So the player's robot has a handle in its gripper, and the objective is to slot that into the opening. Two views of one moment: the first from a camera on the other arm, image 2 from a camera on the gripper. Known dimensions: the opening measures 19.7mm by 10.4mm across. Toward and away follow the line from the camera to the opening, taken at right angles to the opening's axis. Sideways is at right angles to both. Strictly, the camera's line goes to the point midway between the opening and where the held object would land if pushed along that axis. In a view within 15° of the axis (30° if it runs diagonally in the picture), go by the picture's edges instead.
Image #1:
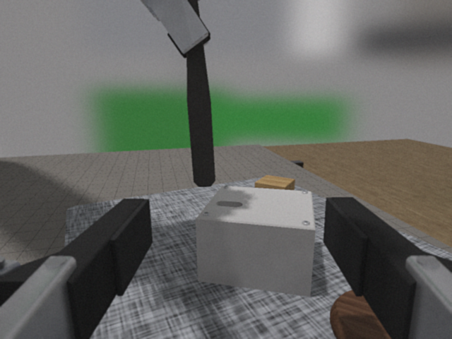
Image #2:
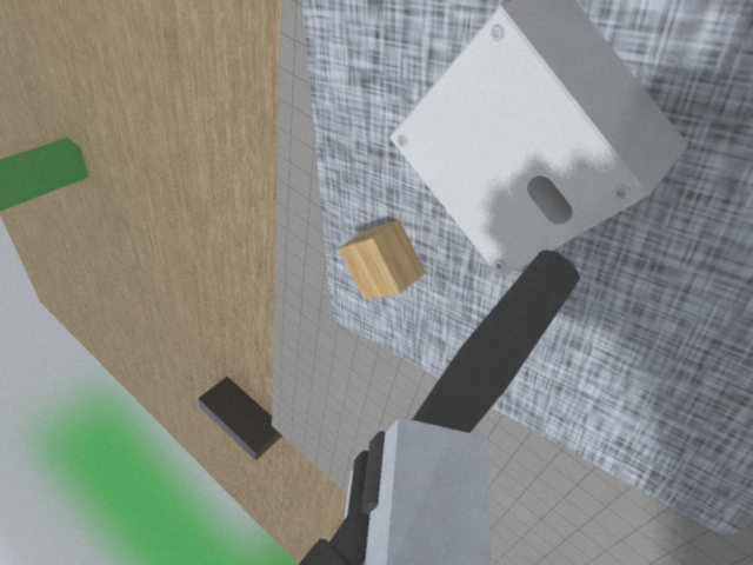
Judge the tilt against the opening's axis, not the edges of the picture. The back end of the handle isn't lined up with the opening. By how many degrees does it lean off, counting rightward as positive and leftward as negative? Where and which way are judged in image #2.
+2°
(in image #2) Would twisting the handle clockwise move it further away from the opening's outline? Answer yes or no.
No
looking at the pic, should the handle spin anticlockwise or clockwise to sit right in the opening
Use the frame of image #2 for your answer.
clockwise
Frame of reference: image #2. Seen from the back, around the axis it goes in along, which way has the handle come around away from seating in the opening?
Counterclockwise
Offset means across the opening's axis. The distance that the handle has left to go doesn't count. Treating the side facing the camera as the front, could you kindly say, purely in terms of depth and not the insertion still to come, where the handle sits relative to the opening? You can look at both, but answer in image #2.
Behind it
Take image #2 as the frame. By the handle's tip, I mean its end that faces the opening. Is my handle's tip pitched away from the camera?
Yes.
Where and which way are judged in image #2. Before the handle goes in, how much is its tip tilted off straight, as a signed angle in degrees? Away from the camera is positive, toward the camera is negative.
+3°
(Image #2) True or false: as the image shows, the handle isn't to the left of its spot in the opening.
True
